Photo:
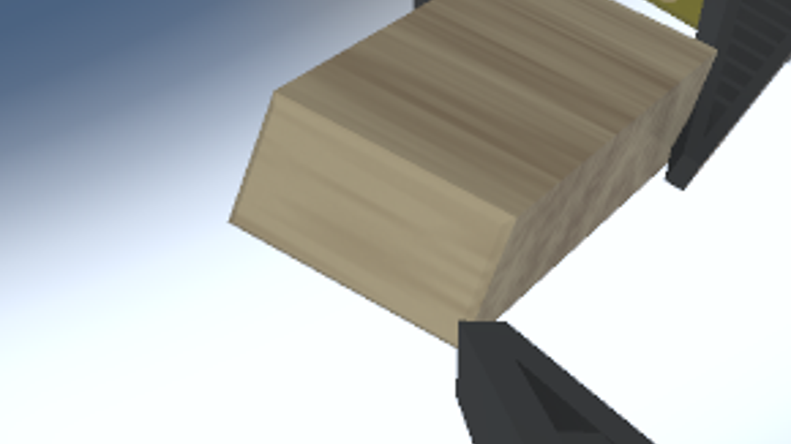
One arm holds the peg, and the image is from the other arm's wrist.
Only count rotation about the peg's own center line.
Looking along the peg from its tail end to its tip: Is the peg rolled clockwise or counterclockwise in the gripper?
Clockwise
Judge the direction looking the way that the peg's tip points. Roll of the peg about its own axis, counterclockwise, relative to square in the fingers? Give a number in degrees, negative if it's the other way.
-10.7
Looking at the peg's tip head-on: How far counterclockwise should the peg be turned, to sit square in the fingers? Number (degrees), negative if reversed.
-10.7
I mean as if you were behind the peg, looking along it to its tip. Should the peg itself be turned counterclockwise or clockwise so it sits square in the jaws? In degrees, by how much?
10.7° counterclockwise
